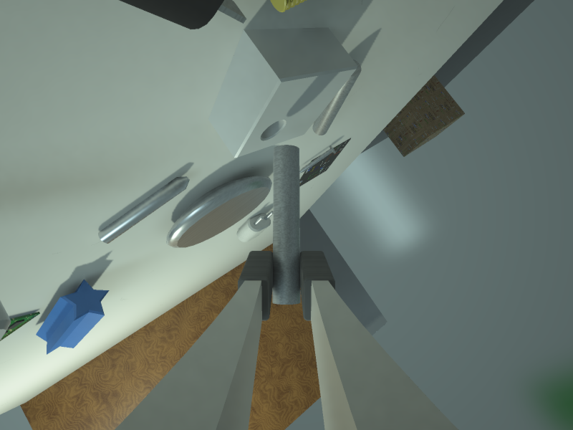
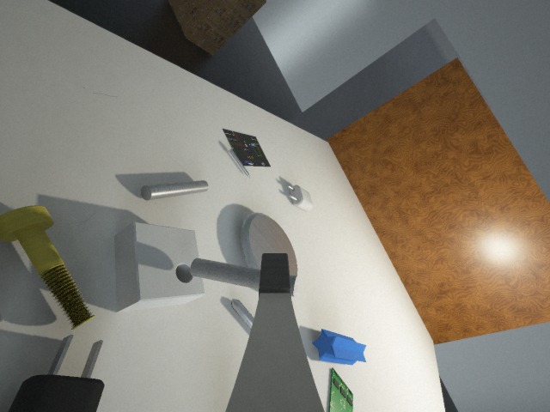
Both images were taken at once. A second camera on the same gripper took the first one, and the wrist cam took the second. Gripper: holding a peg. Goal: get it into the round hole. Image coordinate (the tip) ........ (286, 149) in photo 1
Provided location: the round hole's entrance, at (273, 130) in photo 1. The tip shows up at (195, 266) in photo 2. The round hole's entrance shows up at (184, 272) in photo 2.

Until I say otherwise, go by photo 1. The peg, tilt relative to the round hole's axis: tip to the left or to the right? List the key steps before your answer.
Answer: Tip at (286, 149)
50 mm back along its center line: (286, 269)
If it were straight, that would be at (355, 248)
The difference has a component of 68.0 px to the left
At about 2.47 px/mm, that's 68.0 / 2.47 = 27.5 mm
Its tail end leans asin(27.5 / 50) = 33° that way, so its tip points to the right
Answer: Right
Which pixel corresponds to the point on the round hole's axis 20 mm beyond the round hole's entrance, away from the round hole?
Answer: (299, 168)
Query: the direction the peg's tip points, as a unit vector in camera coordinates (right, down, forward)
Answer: [0.00, -0.99, 0.13]
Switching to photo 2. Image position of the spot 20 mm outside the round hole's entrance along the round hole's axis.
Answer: (206, 261)
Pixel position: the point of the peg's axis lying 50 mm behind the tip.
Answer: (273, 281)
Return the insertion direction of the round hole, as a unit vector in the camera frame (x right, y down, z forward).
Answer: [-0.79, 0.44, 0.43]
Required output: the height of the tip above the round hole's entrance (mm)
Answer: 9.9 mm
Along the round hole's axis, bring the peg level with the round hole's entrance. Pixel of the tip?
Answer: (185, 272)
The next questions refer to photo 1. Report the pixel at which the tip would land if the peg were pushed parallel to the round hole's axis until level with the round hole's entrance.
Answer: (273, 130)
